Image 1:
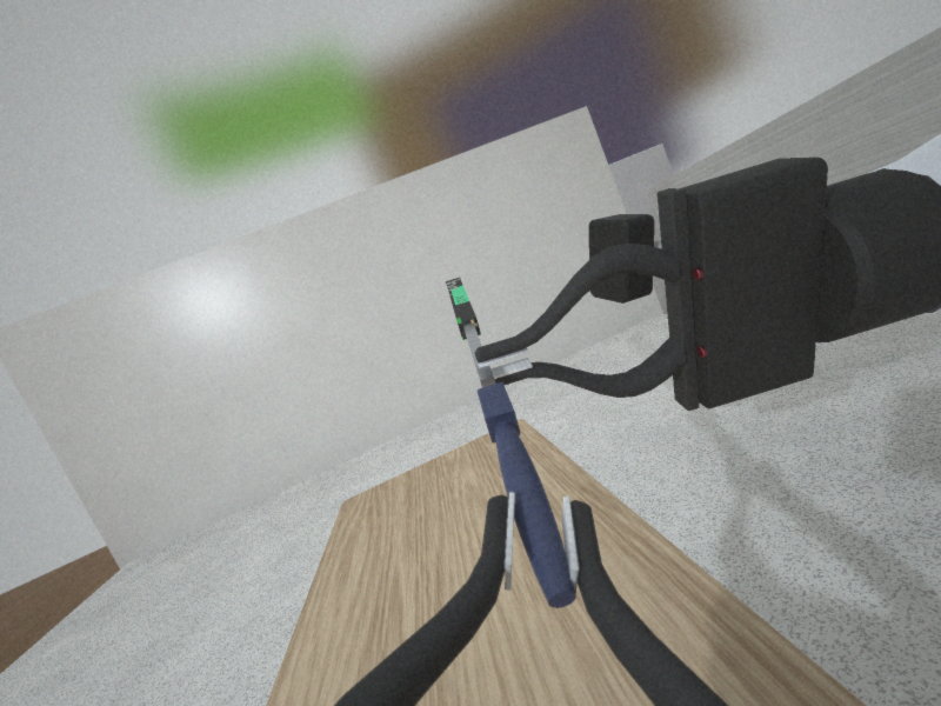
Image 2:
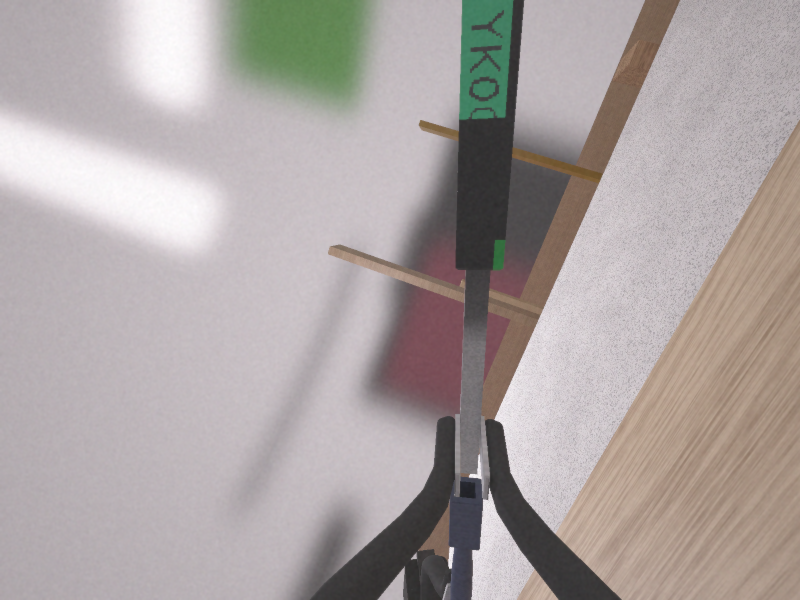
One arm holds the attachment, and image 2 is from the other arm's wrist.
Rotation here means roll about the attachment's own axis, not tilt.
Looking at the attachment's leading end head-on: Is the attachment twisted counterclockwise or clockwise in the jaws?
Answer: Clockwise
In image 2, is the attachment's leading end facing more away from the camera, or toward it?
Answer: Toward
